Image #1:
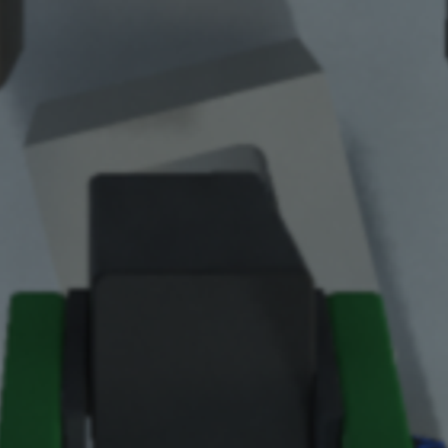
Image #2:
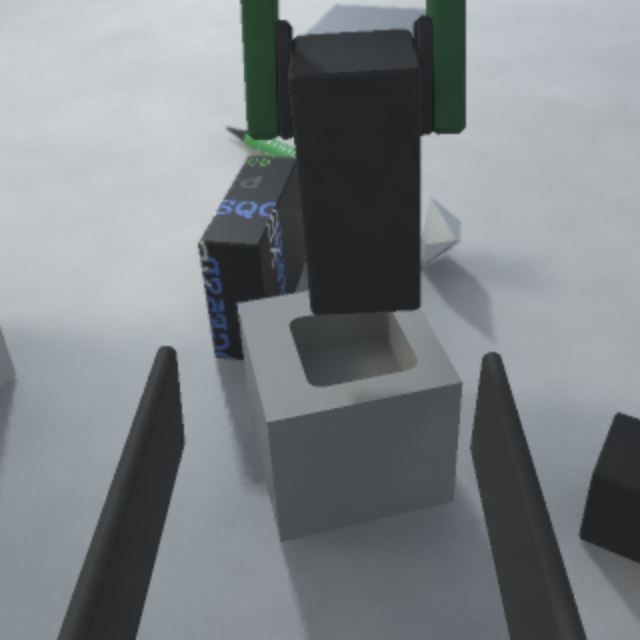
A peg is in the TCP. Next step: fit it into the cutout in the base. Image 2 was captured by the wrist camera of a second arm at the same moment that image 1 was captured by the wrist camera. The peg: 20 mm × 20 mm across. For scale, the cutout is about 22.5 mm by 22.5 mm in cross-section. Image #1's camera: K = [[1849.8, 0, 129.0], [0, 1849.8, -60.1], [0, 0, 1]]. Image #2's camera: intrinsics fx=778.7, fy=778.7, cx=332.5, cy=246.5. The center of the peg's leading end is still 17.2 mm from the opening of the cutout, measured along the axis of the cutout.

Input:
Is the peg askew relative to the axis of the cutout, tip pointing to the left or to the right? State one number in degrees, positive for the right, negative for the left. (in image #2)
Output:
2

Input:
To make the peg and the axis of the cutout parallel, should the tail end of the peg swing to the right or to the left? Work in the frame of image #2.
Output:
right

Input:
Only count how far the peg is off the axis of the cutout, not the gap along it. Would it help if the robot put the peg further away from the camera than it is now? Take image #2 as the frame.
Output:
Yes

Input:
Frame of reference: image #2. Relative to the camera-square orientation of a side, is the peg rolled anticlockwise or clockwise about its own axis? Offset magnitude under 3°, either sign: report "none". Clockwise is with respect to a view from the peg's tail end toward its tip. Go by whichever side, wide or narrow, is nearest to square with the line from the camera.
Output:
none

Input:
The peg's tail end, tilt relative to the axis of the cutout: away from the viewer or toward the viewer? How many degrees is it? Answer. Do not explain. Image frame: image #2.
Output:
0°

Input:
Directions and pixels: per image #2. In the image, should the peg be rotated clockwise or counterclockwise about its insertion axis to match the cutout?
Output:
counterclockwise

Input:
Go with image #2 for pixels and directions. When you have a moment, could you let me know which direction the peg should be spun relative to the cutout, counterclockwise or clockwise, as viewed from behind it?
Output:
Counterclockwise

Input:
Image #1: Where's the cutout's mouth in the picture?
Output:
(194, 248)

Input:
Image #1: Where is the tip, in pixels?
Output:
(175, 258)

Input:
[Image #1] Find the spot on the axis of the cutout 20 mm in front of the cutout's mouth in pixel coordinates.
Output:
(201, 290)

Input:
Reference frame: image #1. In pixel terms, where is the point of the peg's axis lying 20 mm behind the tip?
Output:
(186, 305)

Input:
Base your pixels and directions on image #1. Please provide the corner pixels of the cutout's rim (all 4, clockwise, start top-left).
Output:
(82, 183), (261, 138), (305, 314), (128, 358)

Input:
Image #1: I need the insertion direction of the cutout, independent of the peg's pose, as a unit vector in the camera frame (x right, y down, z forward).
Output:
[0.00, -0.07, 1.00]

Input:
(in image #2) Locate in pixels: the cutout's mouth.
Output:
(351, 342)

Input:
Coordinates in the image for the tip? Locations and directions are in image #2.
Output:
(364, 282)

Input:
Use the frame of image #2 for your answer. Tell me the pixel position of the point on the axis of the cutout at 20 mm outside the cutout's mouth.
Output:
(349, 261)

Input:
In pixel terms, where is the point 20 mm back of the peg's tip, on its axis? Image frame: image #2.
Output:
(359, 189)

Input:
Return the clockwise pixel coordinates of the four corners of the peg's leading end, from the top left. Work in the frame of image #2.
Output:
(315, 257), (410, 252), (418, 310), (313, 315)

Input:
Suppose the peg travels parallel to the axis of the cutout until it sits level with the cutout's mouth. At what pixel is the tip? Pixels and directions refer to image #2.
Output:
(365, 351)

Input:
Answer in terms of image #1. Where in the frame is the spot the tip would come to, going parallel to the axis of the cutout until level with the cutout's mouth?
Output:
(172, 224)

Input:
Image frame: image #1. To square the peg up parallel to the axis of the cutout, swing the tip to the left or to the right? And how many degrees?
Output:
2° right

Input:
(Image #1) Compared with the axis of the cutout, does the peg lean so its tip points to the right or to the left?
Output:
left

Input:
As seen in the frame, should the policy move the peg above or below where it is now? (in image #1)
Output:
Below
